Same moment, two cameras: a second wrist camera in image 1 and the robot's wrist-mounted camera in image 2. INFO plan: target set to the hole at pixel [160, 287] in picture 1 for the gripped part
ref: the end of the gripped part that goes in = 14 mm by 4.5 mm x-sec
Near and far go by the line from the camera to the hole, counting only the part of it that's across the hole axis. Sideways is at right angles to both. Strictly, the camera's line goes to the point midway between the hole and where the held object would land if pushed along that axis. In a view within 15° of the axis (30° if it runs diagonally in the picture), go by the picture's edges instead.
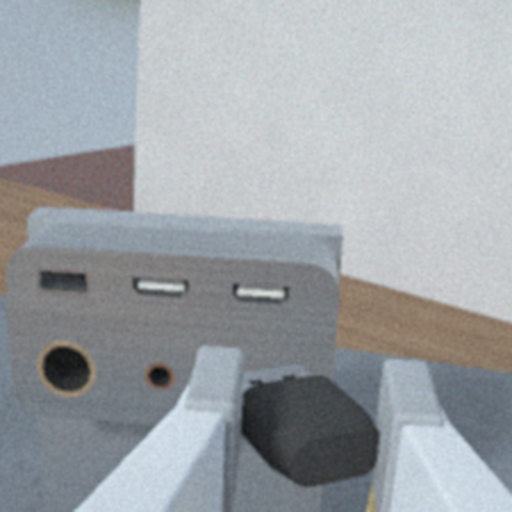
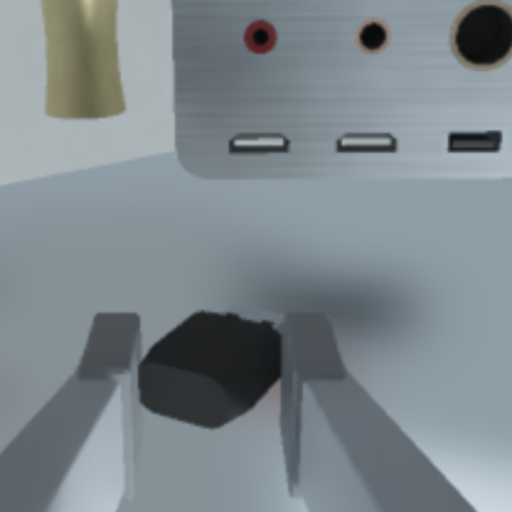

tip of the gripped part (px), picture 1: (260, 380)
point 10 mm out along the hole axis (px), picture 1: (153, 301)
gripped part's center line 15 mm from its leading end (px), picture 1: (301, 421)
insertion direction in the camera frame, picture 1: [0.00, -0.33, 0.95]
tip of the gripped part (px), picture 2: (260, 321)
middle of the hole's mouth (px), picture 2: (367, 142)
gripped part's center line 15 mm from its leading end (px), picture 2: (219, 360)
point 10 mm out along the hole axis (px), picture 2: (374, 154)
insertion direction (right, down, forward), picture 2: [0.00, -0.37, 0.93]
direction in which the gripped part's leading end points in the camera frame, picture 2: [0.46, -0.31, 0.83]
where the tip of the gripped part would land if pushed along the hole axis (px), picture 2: (245, 185)
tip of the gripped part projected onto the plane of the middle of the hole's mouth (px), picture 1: (275, 255)

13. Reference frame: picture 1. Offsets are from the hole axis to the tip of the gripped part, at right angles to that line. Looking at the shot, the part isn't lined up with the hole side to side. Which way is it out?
Right

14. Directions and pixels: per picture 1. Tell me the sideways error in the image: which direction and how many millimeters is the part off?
Right, 24.9 mm

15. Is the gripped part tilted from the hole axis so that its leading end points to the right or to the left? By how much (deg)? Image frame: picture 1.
left, 26.7°

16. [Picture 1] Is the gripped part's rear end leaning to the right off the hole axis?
yes

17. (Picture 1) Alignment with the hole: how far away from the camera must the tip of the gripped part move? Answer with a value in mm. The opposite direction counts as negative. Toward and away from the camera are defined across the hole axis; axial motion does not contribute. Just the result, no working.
+17.3

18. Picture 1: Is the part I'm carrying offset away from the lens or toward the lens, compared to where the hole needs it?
It's offset toward the lens.

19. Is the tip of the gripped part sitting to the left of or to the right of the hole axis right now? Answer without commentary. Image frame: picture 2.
left
